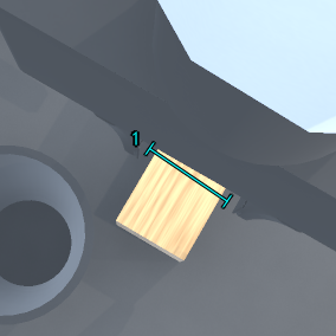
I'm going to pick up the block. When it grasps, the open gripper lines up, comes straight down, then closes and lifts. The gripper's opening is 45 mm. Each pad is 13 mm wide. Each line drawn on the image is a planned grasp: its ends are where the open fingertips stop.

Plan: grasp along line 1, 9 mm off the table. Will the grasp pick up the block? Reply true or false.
true
